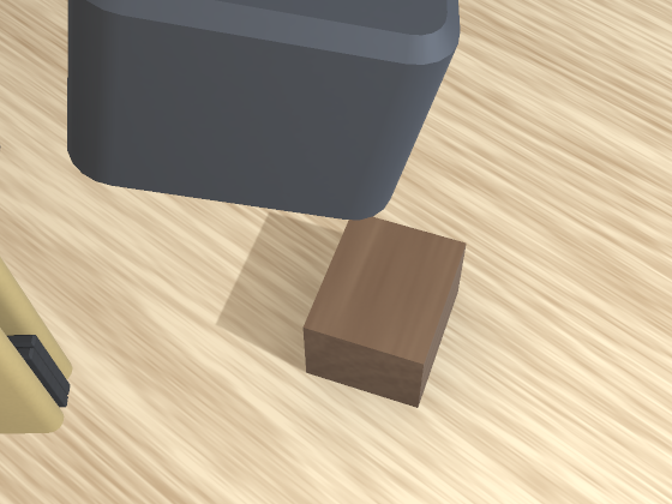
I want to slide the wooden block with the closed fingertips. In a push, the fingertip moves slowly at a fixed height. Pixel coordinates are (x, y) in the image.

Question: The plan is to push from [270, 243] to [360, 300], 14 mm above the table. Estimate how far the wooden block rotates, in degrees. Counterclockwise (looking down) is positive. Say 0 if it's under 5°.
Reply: 0
